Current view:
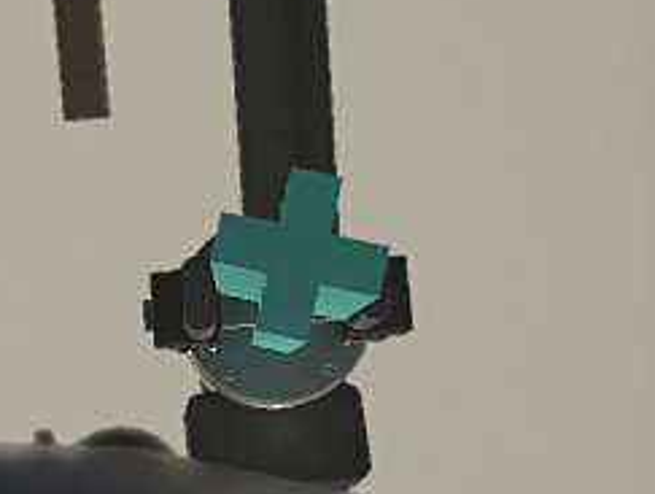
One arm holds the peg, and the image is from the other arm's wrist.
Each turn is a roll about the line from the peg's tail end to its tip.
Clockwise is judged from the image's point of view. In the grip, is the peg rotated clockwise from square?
yes

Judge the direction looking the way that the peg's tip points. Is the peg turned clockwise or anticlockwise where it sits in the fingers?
anticlockwise
